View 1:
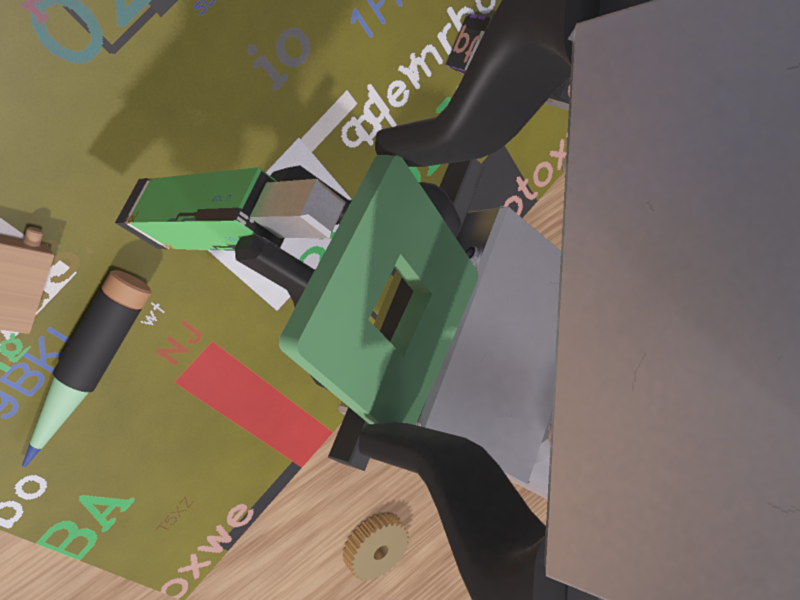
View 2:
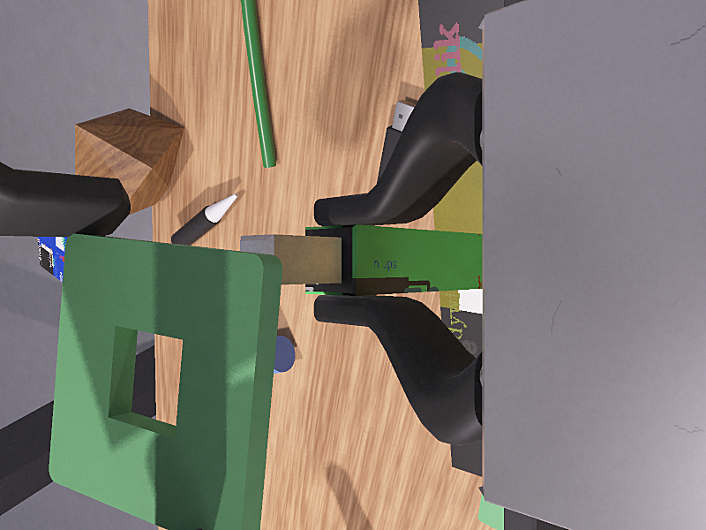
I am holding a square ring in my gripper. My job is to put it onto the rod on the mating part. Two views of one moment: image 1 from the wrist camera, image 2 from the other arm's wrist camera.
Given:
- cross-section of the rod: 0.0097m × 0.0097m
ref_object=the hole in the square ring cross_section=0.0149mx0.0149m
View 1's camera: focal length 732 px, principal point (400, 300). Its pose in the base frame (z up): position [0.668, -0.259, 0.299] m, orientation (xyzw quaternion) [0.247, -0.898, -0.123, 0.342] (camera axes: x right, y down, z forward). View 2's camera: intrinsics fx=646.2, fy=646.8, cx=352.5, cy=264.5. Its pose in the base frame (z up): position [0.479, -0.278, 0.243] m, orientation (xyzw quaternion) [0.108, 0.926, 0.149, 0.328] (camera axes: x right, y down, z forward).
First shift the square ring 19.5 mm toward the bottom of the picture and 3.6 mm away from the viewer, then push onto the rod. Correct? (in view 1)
No. That move goes the wrong way. Tilt the square ring's back end 4° toward the top of the picture and 9° toward the viewer, pivoting on its leading end. Turn it 5° anticlockwise, as seen from its back end. Move the square ring 19.5 mm toward the top of the picture and 3.6 mm away from the viewer. Then slide it straight on.

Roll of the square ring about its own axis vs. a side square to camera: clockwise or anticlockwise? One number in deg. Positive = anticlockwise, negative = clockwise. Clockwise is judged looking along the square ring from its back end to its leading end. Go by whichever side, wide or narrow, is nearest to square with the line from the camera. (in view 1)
-25

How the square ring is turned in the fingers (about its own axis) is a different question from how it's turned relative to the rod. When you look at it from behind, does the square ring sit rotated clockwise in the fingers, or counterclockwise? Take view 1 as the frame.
clockwise
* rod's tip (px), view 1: (326, 208)
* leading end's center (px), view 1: (383, 303)
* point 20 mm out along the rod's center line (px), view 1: (387, 207)
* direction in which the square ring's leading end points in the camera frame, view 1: [-0.80, -0.13, 0.58]
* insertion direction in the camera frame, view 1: [-0.70, -0.07, 0.71]
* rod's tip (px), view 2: (252, 259)
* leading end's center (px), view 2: (166, 376)
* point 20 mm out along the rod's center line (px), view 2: (163, 259)
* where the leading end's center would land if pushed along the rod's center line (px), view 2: (273, 359)
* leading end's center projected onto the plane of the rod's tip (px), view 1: (311, 295)

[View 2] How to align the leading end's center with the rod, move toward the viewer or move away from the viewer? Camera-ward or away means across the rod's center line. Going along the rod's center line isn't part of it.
away

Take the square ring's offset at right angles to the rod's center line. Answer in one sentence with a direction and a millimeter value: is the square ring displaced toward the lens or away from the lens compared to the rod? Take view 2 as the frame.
It is displaced 4.3 mm toward the lens.
